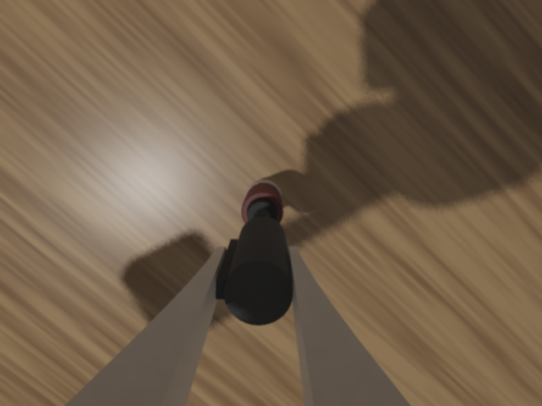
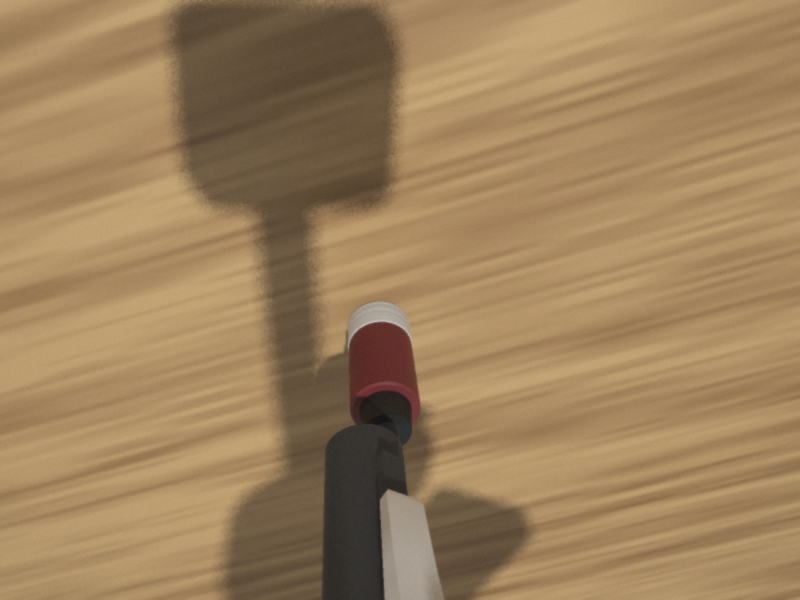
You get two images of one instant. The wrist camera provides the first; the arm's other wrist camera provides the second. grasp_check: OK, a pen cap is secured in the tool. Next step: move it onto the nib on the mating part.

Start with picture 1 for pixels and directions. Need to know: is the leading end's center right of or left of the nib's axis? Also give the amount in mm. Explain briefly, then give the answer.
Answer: Leading end at x=262, y=238, nib at x=261, y=219
Gap along the axis ≈ 4.0 mm
Pushed straight on, it lands at x=262, y=235
Its miss has a component of 1.0 px right
Scale that way ≈ 2.51 px/mm
Offset = 1.0 / 2.51 = 0.4 mm
So: right, 0.4 mm
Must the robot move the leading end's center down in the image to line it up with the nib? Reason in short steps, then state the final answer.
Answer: Leading end at x=262, y=238, nib at x=261, y=219
Gap along the axis ≈ 4.0 mm
Pushed straight on, it lands at x=262, y=235
Its miss has a component of 16.3 px down in the image
Scale that way ≈ 2.42 px/mm
Offset = 16.3 / 2.42 = 6.7 mm
So: no
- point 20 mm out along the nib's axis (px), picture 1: x=260, y=233
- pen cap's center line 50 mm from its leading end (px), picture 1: x=258, y=293
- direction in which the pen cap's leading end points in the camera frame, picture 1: [0.00, -0.19, 0.98]
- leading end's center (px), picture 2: x=364, y=452
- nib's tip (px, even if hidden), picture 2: x=388, y=447
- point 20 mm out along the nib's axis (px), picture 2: x=394, y=514
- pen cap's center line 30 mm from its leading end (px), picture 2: x=368, y=562
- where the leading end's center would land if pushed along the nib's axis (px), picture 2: x=363, y=439
